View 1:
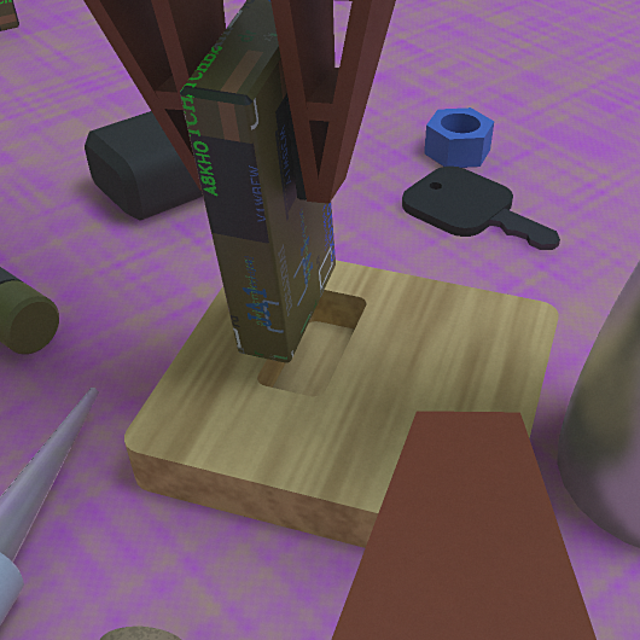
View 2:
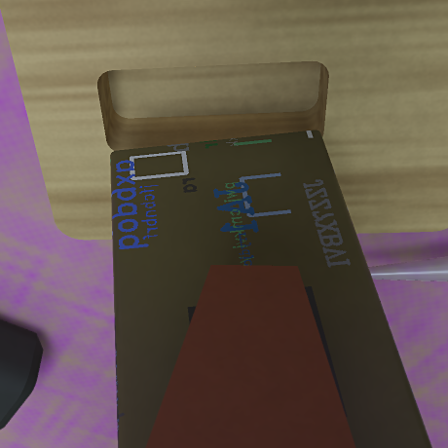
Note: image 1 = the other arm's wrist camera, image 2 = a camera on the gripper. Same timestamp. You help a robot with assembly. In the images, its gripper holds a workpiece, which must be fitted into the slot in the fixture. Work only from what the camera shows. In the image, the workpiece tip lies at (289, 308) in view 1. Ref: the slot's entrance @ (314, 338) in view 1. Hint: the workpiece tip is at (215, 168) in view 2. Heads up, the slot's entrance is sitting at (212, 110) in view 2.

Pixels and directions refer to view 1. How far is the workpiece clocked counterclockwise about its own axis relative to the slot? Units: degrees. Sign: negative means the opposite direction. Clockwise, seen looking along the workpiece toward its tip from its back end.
0
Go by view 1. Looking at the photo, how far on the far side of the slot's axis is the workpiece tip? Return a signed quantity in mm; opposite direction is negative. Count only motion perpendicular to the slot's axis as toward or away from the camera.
2
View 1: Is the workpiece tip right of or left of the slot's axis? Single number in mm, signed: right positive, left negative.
-5
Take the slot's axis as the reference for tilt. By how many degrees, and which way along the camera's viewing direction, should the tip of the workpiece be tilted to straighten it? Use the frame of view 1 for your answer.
6° toward the camera
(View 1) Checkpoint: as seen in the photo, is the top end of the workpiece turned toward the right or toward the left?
left
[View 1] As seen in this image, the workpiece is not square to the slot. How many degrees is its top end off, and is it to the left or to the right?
3 degrees, to the left
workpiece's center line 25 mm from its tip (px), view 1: (276, 220)
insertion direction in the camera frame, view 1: [-0.02, 0.65, 0.76]
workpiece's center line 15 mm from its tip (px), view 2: (227, 231)
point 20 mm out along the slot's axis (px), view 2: (211, 188)
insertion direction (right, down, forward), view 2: [0.05, -0.73, 0.68]
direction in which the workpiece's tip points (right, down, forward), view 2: [-0.07, -0.74, 0.67]
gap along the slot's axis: 8 mm
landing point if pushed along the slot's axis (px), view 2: (215, 139)
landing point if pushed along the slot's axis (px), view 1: (290, 334)
